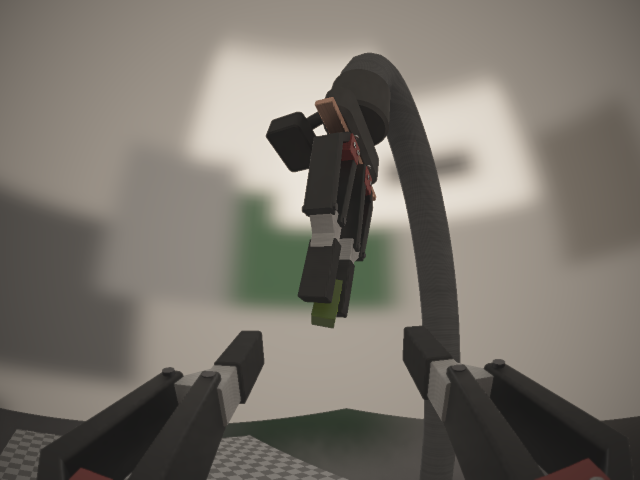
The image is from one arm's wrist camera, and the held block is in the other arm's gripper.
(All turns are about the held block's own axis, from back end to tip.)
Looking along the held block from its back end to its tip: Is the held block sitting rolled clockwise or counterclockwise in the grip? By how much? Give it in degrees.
Counterclockwise, 22°

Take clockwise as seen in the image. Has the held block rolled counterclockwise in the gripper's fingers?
No

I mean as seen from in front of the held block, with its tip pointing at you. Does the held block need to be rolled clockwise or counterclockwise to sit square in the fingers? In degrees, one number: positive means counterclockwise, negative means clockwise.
22

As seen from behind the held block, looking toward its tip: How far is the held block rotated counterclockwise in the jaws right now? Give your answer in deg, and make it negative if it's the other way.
22
